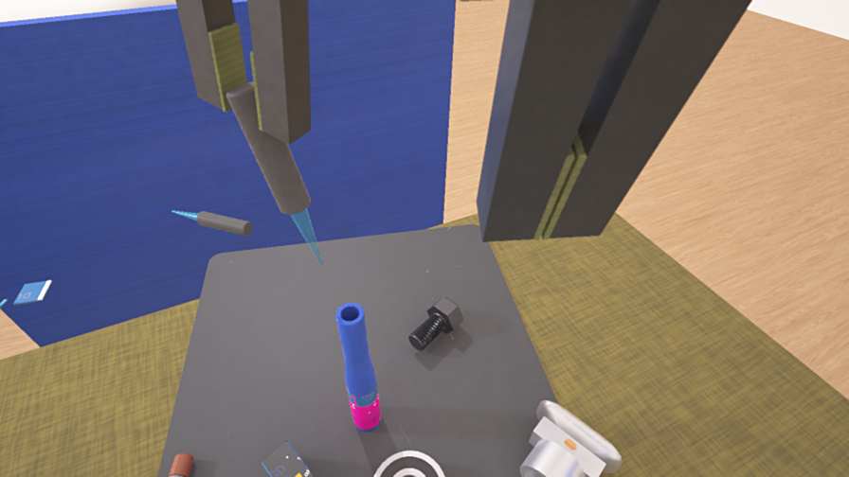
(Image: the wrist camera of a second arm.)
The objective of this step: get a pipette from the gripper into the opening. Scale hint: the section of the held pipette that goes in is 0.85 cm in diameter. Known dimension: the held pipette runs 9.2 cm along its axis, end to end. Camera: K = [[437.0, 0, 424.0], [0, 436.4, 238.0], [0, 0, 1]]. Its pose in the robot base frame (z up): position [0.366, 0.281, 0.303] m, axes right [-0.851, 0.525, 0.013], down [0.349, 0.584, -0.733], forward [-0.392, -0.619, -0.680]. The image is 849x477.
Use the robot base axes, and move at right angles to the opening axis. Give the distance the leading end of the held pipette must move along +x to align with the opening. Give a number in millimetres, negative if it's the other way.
-4
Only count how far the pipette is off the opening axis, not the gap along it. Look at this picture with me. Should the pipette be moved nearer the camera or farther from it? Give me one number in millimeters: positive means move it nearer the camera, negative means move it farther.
+20 mm
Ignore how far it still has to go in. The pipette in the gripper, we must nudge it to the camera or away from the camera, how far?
To the camera, 20 mm.
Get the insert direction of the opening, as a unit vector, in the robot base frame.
[0.00, 0.00, -1.00]
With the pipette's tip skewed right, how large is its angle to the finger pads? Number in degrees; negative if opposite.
24
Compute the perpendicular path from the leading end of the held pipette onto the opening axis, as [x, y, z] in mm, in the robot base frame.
[-3.7, 21.4, 0.0]
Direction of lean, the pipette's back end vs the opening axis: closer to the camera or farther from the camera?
Farther
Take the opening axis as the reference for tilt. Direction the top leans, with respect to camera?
Away from the camera.
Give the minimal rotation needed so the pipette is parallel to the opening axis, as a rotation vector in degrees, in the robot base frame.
[-12, -7, 0]
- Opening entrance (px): (350, 313)
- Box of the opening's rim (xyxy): [340, 305, 359, 321]
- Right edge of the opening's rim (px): (359, 311)
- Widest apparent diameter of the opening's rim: 20 px
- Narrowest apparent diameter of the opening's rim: 15 px
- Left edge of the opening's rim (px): (340, 315)
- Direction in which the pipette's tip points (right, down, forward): [0.20, 0.79, 0.58]
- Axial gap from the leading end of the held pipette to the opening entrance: 20 mm
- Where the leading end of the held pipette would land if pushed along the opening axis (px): (327, 289)
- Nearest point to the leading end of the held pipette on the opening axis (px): (345, 288)
